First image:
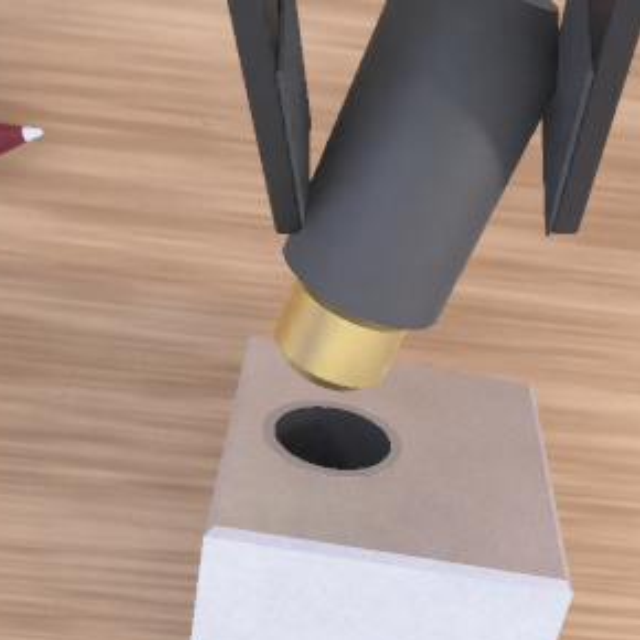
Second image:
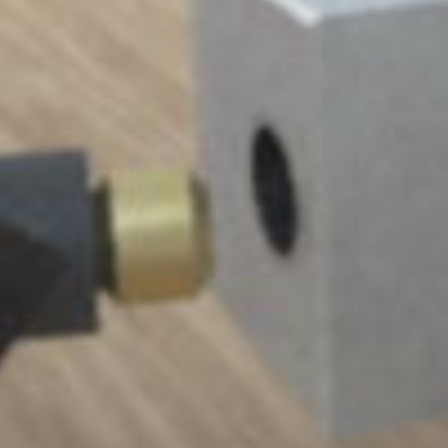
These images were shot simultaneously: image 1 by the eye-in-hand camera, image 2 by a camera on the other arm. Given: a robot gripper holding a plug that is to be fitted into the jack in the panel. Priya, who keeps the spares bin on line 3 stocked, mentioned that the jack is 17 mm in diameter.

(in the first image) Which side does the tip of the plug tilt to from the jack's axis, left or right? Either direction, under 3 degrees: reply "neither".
Left
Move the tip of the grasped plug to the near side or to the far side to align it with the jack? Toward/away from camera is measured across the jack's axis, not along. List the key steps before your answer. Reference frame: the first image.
The first image: tip at (322, 366), jack at (332, 437)
The second image: tip at (209, 230), jack at (273, 190)
Let g be the gap along the axis, d the offset away from the first image's camera, and s the offset to the right in the first image
s ≈ -3.3 mm
In the first image it looks 9.4 mm out along the axis: 0.86 g + 0.51 d + 0.01 s = 9.4
In the second image it looks 3.4 mm across the axis (down is positive): 0.9 d - 0.44 s = 3.4
Solving: g = 9.7 mm, d = 2.2 mm
So: Near side
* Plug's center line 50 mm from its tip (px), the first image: (483, 19)
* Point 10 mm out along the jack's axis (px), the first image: (344, 376)
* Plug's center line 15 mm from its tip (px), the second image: (85, 241)
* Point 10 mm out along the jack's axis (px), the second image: (197, 204)
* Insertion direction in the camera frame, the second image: [0.92, -0.14, 0.38]
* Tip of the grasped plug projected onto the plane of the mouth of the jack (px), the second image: (283, 216)
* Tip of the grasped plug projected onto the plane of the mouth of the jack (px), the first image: (311, 425)
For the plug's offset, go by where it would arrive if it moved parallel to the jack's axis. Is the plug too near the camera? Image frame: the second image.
Yes
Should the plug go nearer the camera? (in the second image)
No
